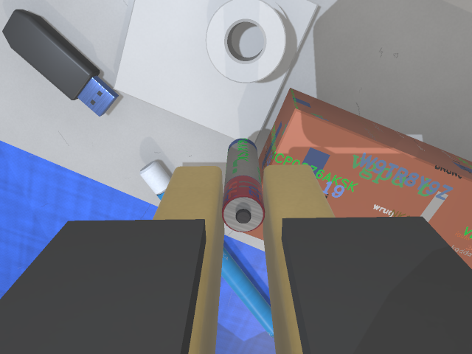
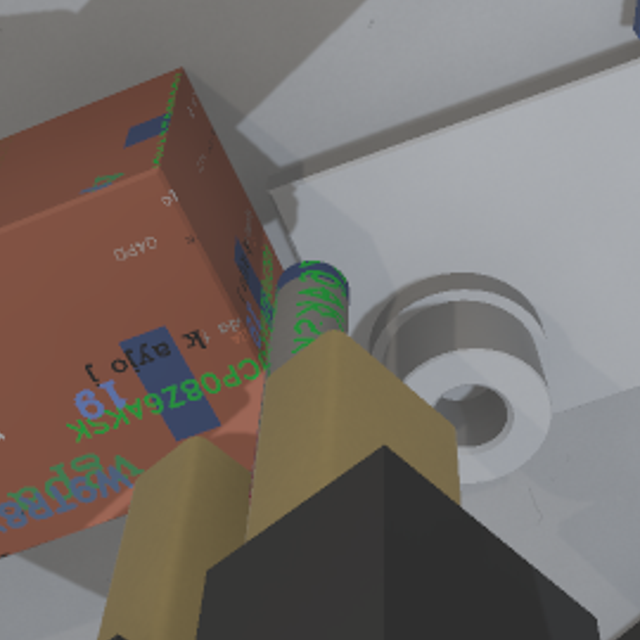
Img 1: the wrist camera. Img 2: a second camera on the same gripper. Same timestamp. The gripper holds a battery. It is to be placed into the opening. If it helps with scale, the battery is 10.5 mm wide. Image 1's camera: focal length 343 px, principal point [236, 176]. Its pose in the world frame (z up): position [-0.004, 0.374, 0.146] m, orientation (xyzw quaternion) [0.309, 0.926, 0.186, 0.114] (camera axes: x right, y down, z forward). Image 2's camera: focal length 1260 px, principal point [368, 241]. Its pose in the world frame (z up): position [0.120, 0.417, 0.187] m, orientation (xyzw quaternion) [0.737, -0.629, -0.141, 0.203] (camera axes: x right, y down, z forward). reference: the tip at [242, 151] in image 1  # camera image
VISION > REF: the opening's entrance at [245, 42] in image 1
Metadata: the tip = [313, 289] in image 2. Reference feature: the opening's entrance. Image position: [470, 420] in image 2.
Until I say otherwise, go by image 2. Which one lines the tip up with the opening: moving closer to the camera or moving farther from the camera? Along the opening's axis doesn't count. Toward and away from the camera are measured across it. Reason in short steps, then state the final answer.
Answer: Tip at [313, 289], opening at [470, 420]
Gap along the axis ≈ 4.4 mm
Pushed straight in, it lands at [312, 274]
Its miss has a component of 162.6 px closer to the camera
Scale that way ≈ 5.51 px/mm
Offset = 162.6 / 5.51 = 29.5 mm
Answer: farther
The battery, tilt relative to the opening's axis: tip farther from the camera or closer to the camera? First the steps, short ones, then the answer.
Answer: If it were straight, the battery would be seen about 31° from end-on
It's seen about 34° from end-on
Its back end leans 34 - 31 = 3° farther from the camera, so its tip points closer to the camera
Answer: closer
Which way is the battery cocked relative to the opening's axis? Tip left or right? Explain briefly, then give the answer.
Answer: Tip at [313, 289]
10 mm back along its center line: [309, 330]
If it were straight, that would be at [313, 327]
The difference has a component of 4.7 px left
At about 7.33 px/mm, that's 4.7 / 7.33 = 0.6 mm
Its back end leans asin(0.6 / 10) = 3° that way, so its tip points right
Answer: right
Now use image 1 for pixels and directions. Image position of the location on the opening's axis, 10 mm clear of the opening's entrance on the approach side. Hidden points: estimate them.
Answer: [242, 44]
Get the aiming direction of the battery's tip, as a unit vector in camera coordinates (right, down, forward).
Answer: [0.01, -0.41, 0.91]
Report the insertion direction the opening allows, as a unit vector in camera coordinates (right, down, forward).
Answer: [0.10, -0.41, 0.90]
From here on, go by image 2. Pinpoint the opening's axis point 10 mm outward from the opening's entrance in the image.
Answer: [478, 459]
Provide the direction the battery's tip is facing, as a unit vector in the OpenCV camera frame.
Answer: [0.01, -0.53, 0.85]
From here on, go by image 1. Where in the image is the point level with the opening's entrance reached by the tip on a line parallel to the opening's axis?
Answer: [243, 147]
